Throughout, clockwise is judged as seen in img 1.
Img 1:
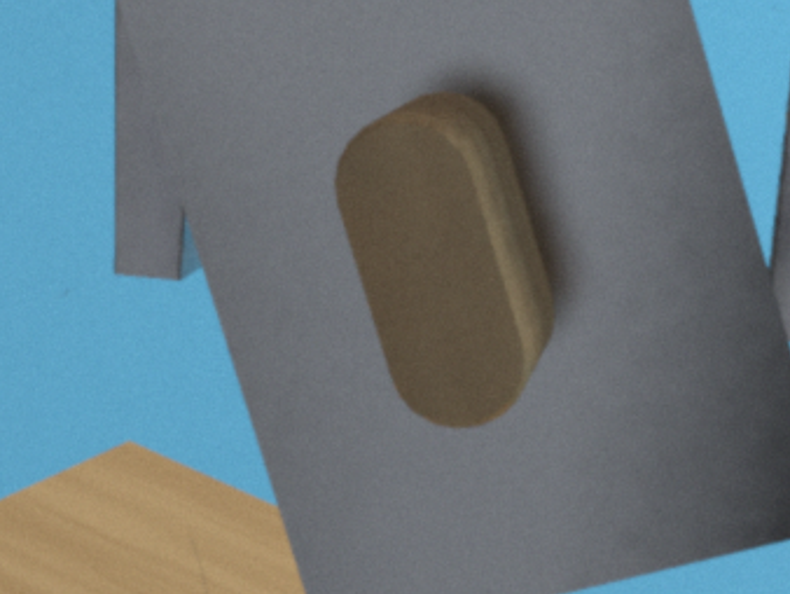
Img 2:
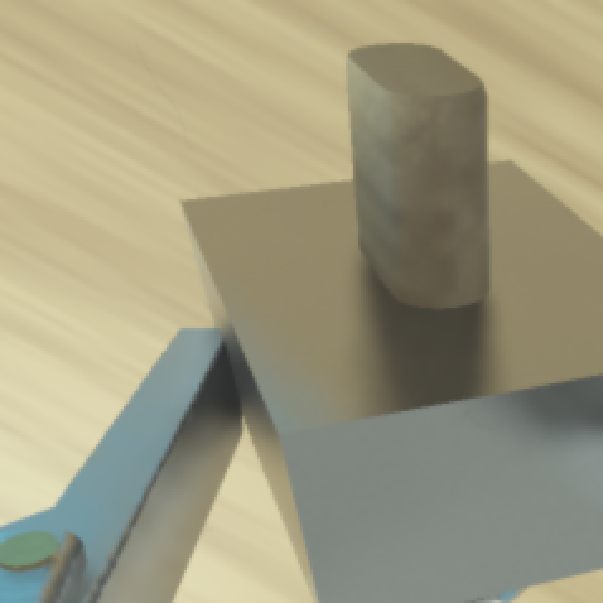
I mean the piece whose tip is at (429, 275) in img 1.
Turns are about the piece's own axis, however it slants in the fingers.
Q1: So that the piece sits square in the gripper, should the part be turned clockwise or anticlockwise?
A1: Clockwise

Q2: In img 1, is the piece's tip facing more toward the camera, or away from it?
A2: Toward
